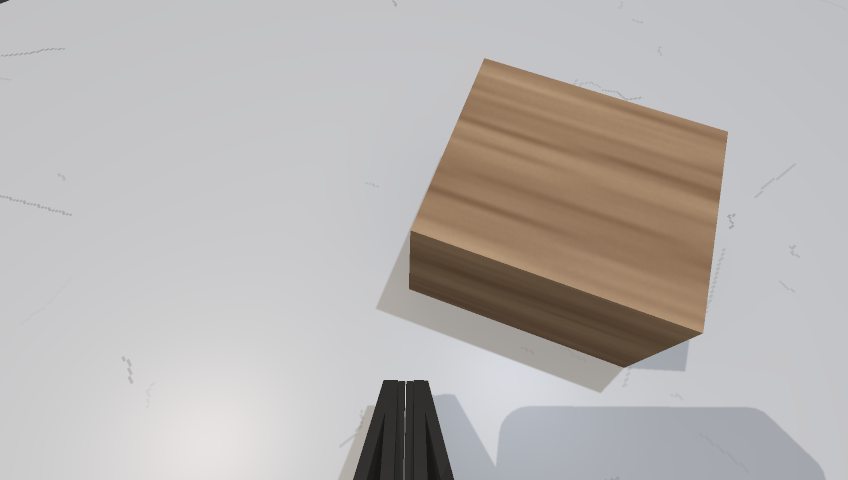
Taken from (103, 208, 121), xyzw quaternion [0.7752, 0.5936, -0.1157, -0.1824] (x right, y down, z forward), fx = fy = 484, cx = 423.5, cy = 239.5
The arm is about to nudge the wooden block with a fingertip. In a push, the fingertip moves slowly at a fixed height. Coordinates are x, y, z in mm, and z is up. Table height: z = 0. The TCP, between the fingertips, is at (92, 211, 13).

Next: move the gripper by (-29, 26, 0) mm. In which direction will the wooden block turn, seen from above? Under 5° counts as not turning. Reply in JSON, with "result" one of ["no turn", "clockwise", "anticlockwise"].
{"result": "clockwise"}

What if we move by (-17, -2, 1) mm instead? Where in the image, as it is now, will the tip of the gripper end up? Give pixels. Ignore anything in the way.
(378, 328)

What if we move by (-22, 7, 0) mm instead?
(410, 299)

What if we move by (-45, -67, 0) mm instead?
(70, 285)
